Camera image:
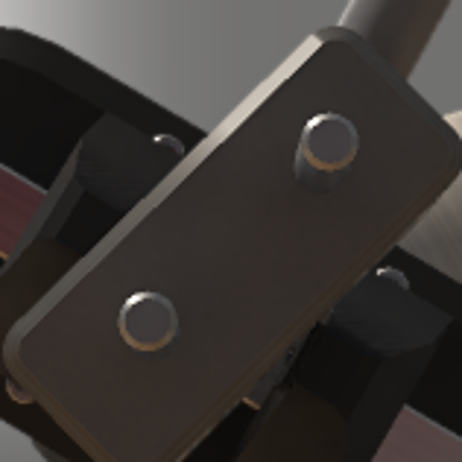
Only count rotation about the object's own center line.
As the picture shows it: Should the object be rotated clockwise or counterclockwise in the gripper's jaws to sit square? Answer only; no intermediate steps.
counterclockwise

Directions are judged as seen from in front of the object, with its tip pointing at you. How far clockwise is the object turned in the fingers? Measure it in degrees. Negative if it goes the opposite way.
+15

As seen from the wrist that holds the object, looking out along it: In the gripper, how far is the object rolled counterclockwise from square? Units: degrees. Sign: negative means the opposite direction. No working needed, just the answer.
+15

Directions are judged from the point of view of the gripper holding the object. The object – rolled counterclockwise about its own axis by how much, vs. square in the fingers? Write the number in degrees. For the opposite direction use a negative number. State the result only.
+15

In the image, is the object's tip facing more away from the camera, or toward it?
toward
